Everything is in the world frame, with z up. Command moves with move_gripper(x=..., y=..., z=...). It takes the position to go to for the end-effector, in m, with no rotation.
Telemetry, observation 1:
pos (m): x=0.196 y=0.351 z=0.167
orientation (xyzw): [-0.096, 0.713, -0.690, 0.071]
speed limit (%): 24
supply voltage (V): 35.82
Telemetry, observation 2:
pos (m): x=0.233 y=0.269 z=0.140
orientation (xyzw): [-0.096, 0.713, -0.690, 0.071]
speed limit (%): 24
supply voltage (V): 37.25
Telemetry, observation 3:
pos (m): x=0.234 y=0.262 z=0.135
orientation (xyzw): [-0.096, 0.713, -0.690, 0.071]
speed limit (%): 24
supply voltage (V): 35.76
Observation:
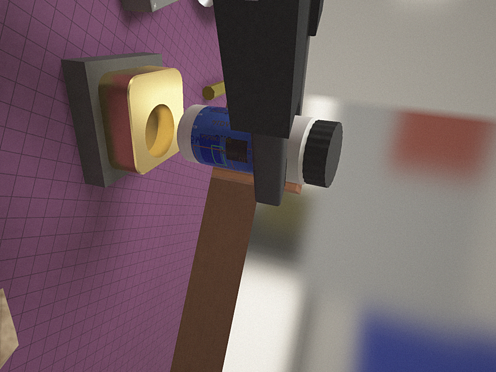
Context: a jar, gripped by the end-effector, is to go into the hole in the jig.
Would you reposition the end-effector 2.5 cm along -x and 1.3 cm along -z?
move_gripper(x=0.209, y=0.262, z=0.122)

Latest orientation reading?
[-0.096, 0.713, -0.690, 0.071]
